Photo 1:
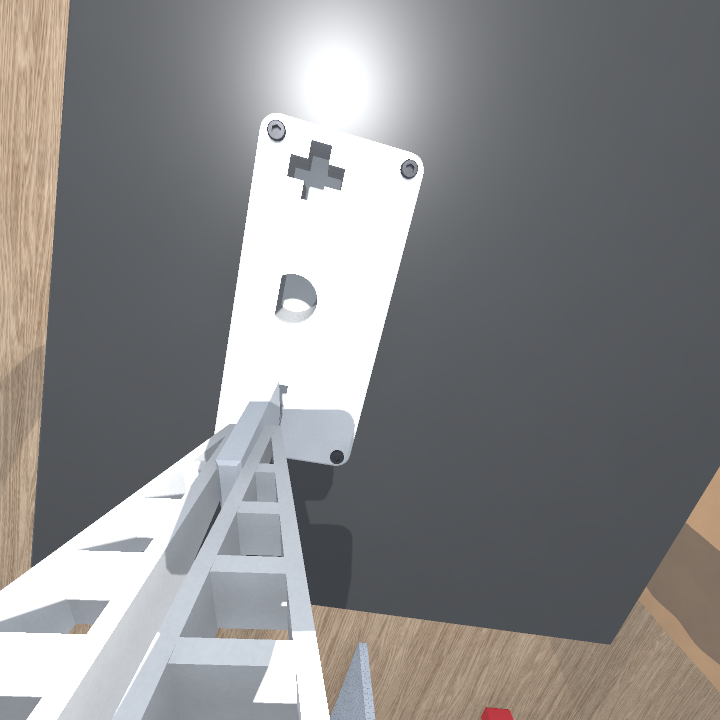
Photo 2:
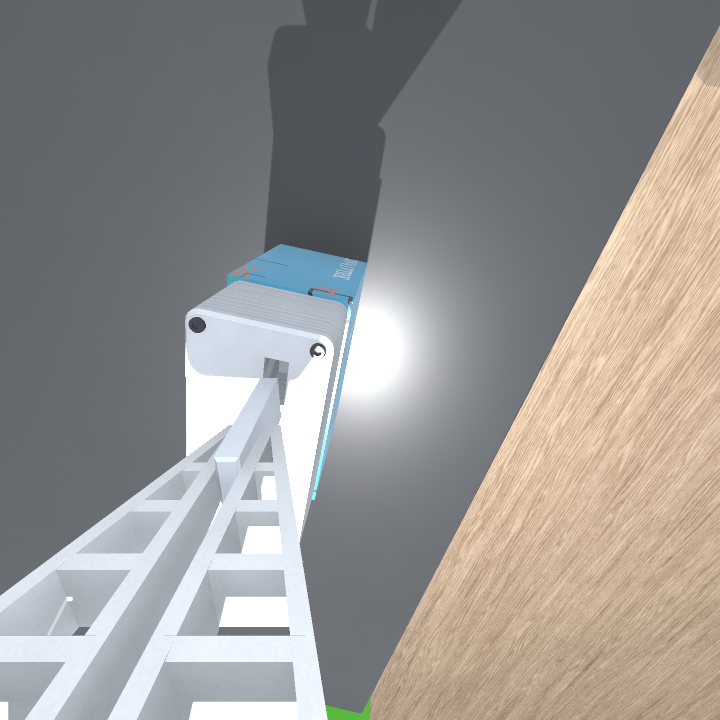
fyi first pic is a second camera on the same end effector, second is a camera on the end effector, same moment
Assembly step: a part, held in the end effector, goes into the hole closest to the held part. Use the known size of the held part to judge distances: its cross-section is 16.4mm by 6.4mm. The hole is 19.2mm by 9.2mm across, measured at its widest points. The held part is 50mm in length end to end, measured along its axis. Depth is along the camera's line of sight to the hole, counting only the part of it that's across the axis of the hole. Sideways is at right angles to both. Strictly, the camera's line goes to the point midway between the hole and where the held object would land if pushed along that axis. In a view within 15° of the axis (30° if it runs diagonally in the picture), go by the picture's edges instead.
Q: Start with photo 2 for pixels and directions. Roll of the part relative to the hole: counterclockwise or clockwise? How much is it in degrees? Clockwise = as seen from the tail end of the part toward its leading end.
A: counterclockwise, 11°
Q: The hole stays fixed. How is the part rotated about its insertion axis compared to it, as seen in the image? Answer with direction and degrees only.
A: counterclockwise 11 degrees
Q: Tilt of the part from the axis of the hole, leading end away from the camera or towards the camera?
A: away
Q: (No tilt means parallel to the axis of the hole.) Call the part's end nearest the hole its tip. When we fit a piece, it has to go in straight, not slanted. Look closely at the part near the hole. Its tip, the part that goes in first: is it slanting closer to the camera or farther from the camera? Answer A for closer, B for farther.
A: B
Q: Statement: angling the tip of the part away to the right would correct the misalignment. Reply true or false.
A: true
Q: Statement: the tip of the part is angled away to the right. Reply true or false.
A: false
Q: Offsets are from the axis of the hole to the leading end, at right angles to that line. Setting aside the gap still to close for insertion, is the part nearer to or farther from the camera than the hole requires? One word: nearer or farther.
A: farther
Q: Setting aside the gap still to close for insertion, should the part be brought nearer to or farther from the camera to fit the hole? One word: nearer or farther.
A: nearer
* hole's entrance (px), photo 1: (271, 406)
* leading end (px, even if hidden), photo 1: (271, 399)
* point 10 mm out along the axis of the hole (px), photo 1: (268, 417)
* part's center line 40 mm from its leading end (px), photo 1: (240, 465)
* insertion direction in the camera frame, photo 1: [-0.09, -0.30, 0.95]
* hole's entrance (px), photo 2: (274, 382)
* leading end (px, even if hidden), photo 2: (271, 397)
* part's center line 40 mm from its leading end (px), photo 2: (240, 462)
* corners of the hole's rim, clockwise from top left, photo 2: (264, 357), (289, 362), (283, 405), (260, 400)
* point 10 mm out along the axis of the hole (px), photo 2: (266, 395)
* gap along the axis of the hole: 4 mm
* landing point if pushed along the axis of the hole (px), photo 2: (274, 392)
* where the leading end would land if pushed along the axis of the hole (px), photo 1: (272, 395)
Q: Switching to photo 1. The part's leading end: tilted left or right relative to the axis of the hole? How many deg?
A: right, 4°
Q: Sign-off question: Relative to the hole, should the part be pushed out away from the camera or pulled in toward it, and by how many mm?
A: Out away from the camera, 4 mm
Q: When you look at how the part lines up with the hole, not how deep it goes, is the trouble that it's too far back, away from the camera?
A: No
